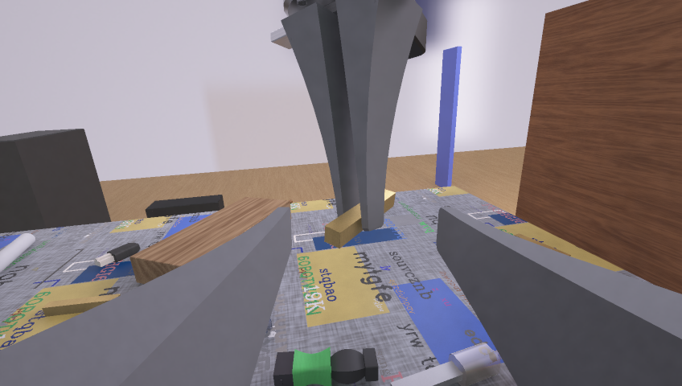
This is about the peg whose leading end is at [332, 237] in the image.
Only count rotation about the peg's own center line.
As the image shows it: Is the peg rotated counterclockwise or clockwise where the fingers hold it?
clockwise
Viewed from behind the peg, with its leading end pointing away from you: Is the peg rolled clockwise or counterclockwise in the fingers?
counterclockwise
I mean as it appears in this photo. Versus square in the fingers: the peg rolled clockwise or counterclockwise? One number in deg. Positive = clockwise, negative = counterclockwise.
19
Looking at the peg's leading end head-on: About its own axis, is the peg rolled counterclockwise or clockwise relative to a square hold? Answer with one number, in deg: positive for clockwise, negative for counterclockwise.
19
